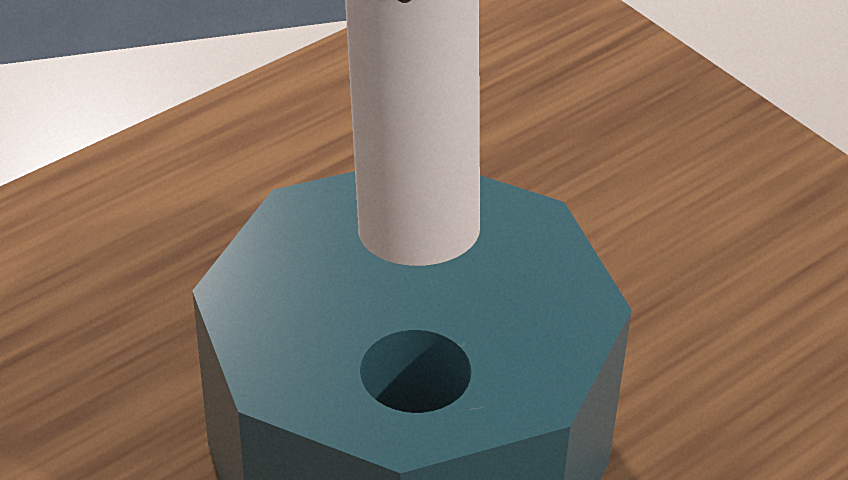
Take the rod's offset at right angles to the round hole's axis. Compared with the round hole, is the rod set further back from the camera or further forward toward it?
Further forward
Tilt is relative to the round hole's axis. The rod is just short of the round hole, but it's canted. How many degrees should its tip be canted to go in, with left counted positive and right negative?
+3°
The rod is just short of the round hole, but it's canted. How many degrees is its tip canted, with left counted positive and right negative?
-3°
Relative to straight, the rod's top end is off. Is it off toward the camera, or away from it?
away
